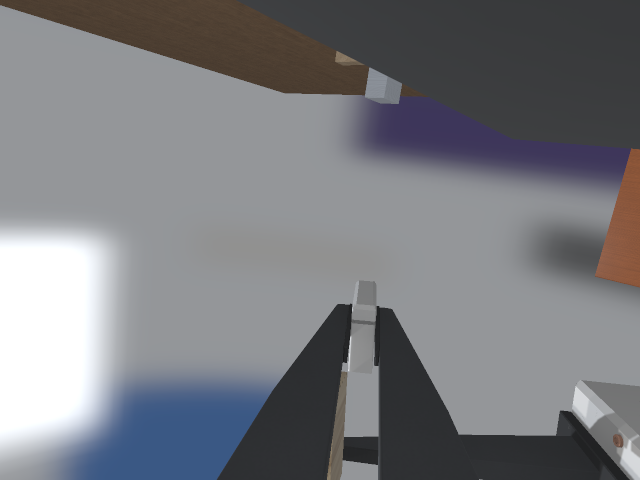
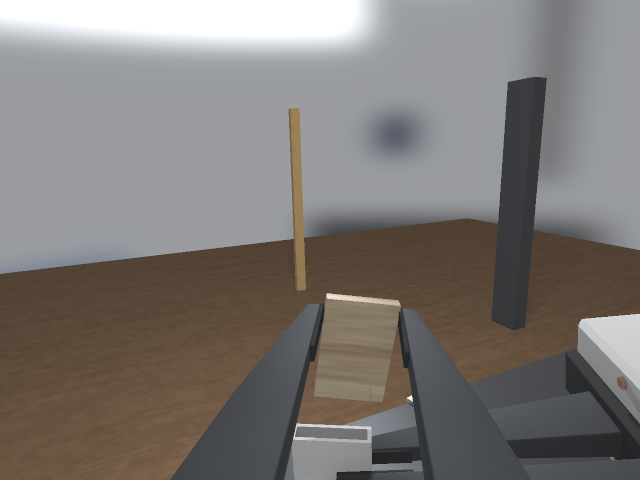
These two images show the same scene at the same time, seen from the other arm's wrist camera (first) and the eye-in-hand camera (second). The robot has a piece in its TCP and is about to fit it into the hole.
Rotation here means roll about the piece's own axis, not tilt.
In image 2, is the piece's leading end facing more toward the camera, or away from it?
Away

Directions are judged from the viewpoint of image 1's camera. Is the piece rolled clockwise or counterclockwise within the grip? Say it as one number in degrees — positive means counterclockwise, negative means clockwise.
-6.2

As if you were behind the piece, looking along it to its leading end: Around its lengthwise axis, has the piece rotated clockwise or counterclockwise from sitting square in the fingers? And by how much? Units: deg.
Counterclockwise, 6.2°
